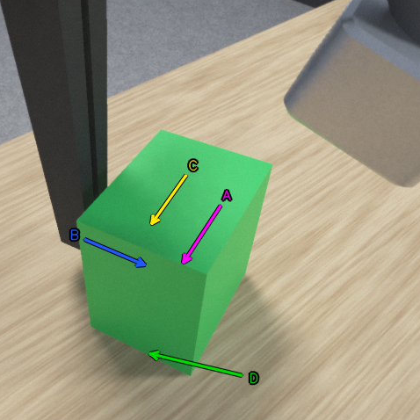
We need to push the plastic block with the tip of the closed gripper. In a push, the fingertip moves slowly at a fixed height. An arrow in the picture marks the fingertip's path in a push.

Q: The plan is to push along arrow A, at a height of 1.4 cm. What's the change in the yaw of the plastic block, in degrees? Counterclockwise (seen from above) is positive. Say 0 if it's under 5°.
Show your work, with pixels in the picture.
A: The push goes from (220, 206) to (183, 262).
In the picture, it goes mostly down.
The center of mass is at (175, 250). Projected to the push's height, it's at (173, 279).
The push's line passes through the center of mass.
Pushing down, through the center of mass, slides it with almost no turn.
Answer: 0
